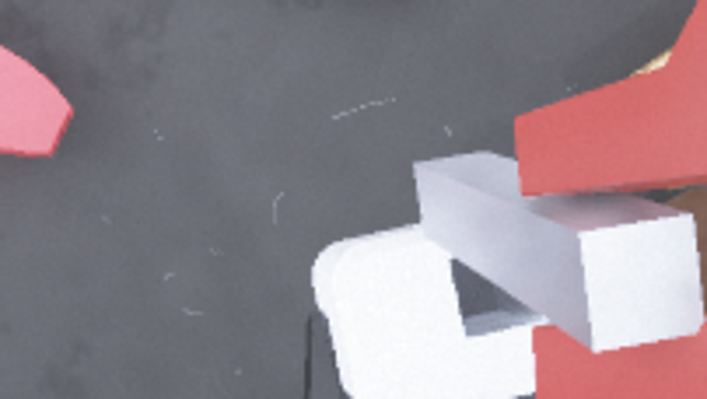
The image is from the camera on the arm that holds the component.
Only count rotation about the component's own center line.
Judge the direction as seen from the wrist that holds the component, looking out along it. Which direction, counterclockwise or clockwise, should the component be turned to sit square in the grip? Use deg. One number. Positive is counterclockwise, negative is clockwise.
-5.2
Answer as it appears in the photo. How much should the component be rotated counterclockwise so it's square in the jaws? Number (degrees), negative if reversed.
-5.2
